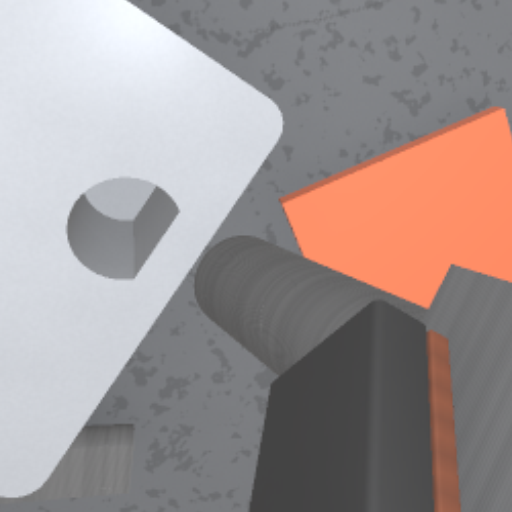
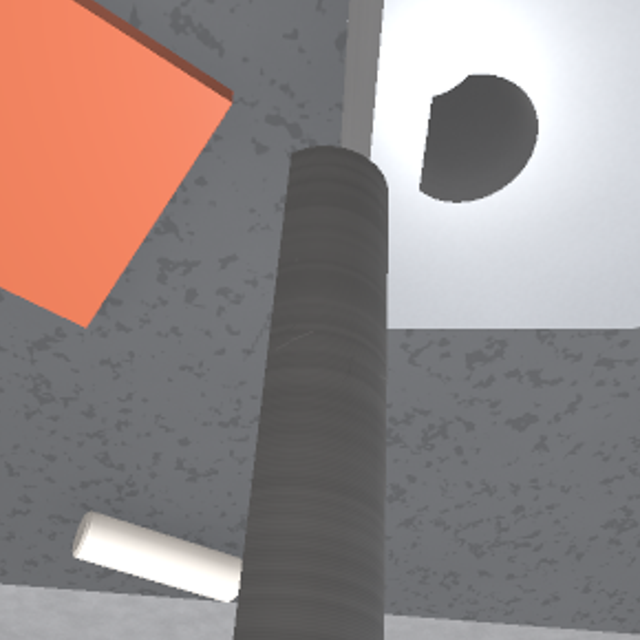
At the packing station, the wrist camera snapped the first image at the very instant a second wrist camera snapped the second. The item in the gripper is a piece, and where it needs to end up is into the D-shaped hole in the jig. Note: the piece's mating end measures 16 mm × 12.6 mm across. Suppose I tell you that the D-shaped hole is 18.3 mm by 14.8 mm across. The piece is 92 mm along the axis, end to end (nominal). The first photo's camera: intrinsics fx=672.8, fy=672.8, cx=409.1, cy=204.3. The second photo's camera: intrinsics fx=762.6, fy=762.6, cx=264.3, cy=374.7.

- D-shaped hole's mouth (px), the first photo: (126, 229)
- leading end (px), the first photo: (240, 281)
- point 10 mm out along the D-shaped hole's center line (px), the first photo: (126, 248)
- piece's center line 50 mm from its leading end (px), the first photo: (394, 374)
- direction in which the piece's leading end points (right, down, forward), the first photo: [-0.55, -0.11, 0.83]
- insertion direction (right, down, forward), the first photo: [-0.37, -0.26, 0.89]
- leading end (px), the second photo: (326, 196)
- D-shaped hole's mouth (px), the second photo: (468, 142)
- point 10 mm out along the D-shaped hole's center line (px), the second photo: (482, 178)
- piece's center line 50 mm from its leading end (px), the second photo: (297, 568)
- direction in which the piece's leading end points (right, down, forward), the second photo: [0.10, -0.82, 0.56]
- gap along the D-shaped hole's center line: 8.2 mm
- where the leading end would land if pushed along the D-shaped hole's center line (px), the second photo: (323, 165)
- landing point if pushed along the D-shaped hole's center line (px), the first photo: (234, 265)
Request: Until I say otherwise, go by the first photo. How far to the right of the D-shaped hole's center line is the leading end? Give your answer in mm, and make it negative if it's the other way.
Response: 16.4
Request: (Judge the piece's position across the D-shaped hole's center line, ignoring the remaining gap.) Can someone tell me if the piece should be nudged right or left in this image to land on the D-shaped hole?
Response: It should be nudged left.
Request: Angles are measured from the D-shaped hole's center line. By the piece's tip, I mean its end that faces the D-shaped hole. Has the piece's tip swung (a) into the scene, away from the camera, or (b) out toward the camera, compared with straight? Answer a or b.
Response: a
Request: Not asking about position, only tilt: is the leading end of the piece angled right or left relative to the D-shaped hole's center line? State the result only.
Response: left
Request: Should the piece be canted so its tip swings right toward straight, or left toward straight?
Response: Right
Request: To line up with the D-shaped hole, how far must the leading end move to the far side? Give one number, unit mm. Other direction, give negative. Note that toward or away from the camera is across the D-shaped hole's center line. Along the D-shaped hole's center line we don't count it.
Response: -10.6
